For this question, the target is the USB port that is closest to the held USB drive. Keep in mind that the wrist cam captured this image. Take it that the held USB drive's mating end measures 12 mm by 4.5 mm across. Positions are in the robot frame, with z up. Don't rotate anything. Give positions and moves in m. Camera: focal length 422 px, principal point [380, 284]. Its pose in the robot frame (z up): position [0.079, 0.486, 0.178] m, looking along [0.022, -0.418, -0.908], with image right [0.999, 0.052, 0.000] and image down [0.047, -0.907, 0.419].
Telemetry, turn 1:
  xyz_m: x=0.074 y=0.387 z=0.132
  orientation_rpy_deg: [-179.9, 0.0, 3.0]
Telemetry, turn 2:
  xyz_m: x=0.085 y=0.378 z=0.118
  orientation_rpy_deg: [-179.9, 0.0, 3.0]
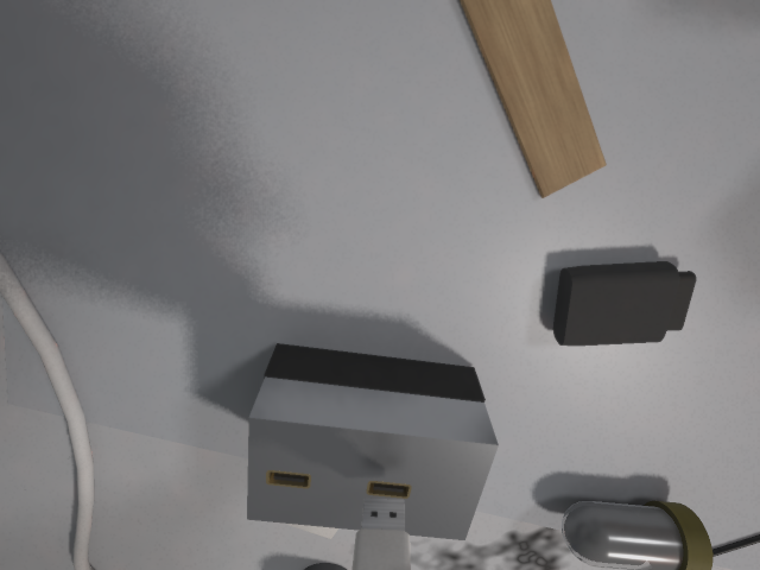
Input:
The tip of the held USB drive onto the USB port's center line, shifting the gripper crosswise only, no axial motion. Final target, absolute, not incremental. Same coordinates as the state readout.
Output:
x=0.087 y=0.375 z=0.118
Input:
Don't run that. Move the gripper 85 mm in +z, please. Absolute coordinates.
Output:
x=0.085 y=0.378 z=0.203
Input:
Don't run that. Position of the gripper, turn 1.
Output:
x=0.074 y=0.387 z=0.132
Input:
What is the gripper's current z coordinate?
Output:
0.118 m
